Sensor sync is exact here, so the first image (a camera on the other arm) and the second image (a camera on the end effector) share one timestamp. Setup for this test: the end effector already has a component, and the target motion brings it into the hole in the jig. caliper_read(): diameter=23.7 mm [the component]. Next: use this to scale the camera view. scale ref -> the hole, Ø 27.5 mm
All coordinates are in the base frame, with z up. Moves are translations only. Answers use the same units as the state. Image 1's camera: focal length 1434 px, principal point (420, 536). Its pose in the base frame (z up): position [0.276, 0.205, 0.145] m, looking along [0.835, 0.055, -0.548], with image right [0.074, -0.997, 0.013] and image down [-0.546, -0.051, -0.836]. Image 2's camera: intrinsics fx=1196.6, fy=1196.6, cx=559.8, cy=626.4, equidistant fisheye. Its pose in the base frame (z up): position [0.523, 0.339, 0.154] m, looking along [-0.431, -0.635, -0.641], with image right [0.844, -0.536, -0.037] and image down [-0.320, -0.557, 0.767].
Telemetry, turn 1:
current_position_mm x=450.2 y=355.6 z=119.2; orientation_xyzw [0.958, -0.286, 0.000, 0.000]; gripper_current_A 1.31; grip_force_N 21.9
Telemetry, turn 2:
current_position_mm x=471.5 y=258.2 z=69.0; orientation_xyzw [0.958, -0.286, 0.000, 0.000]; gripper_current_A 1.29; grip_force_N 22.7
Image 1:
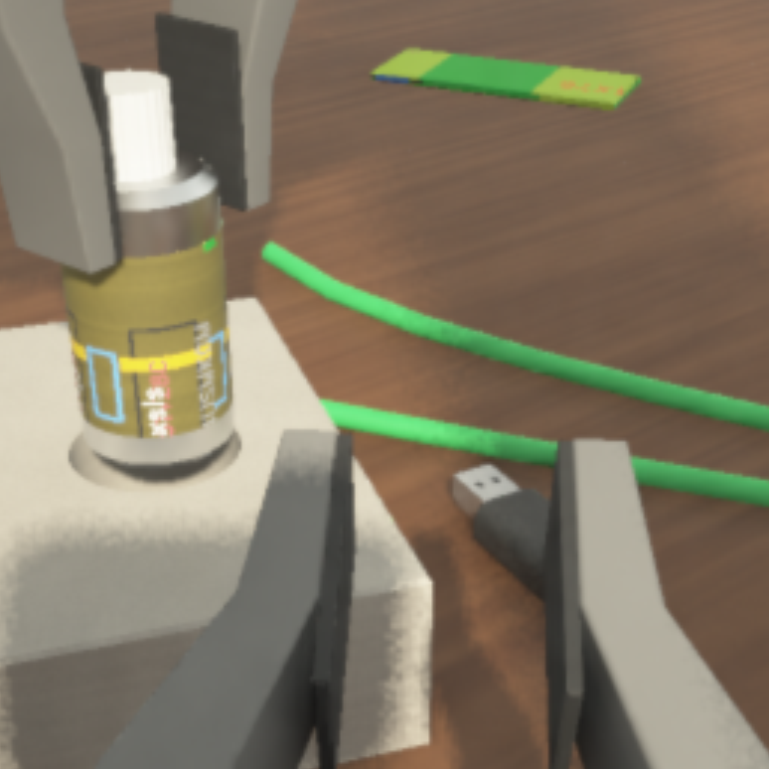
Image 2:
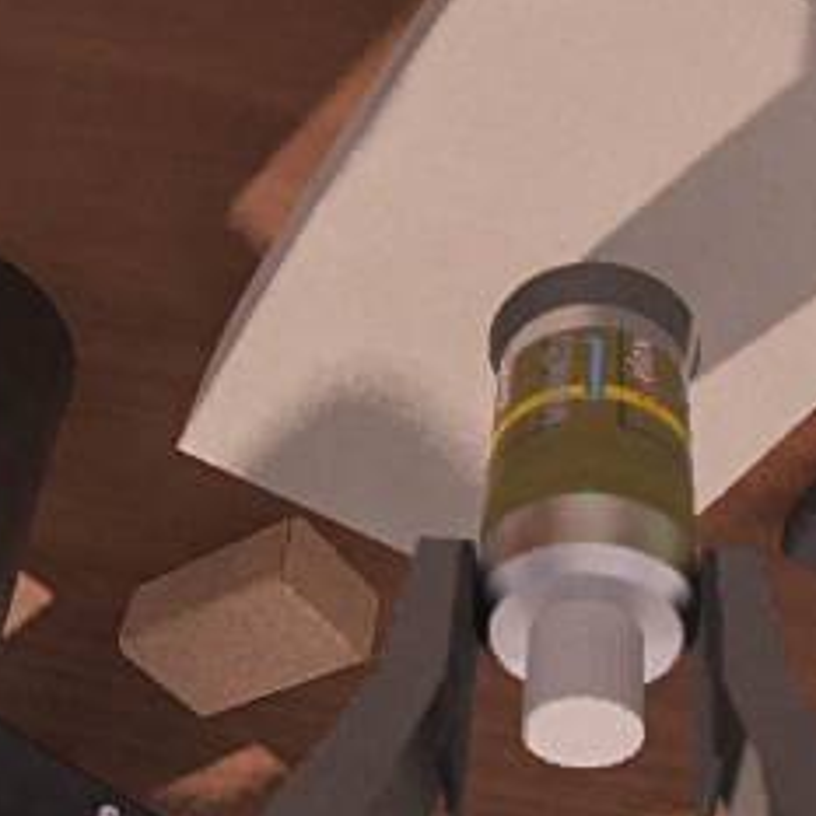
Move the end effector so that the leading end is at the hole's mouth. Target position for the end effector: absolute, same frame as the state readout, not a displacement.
x=472.3 y=259.4 z=66.6
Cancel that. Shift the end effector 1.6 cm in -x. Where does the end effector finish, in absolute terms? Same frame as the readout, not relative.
x=455.5 y=258.2 z=69.0
